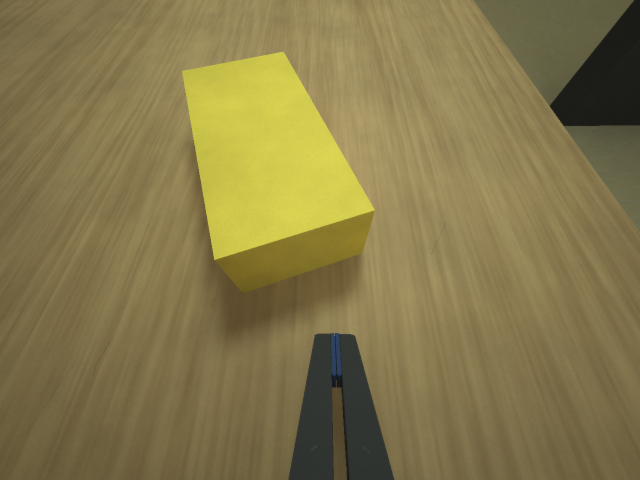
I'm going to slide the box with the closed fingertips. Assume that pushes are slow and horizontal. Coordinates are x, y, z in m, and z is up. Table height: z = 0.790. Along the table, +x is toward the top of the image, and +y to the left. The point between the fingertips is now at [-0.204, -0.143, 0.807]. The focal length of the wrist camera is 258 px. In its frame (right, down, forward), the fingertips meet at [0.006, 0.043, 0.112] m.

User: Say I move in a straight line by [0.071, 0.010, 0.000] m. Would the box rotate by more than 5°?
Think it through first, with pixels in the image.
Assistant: The push goes from [334, 338] to [314, 206].
In the image, it goes mostly up.
The center of mass is at [266, 155]. Projected to the push's height, it's at [267, 160].
The push's line passes right of the center of mass.
Pushing up, right of the center of mass, turns it counterclockwise.
Answer: Yes

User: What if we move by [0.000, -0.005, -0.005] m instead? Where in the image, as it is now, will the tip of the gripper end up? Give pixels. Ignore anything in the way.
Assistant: [345, 340]

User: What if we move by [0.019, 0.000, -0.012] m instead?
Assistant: [332, 302]

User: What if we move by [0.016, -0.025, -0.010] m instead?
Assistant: [383, 308]

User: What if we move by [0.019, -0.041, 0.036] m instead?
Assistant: [456, 263]
